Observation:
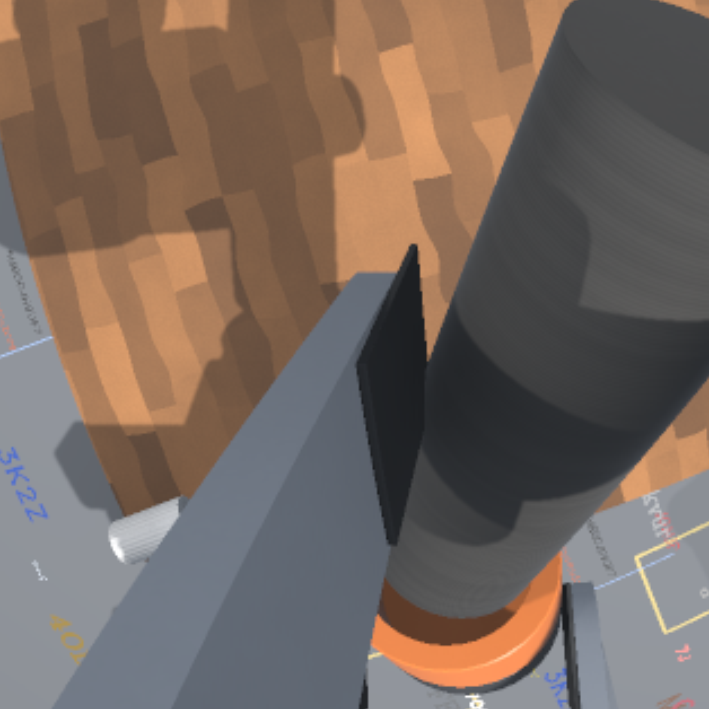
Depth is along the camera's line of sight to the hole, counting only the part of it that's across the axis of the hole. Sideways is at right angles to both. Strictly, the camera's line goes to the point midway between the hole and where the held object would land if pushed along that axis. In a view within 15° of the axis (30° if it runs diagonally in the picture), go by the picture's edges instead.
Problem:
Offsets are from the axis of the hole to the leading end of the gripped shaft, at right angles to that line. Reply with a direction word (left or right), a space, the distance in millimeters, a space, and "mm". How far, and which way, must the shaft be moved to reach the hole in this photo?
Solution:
left 3.2 mm
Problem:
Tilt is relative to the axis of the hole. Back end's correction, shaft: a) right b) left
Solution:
b
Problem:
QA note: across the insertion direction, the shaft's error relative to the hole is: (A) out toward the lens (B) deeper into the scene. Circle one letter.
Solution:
B
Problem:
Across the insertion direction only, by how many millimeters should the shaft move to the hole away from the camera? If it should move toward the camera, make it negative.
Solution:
-1.1 mm
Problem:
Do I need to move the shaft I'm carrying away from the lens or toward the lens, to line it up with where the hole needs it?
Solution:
I need to move it toward the lens.
